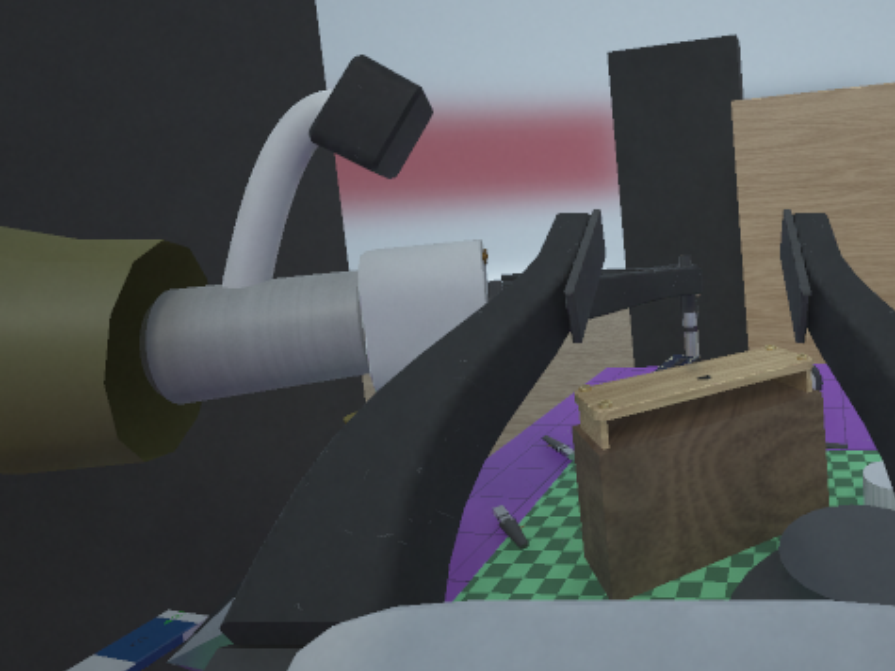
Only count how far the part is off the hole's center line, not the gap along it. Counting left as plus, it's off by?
4.5 mm
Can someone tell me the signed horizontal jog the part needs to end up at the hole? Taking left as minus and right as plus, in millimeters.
+4.5 mm
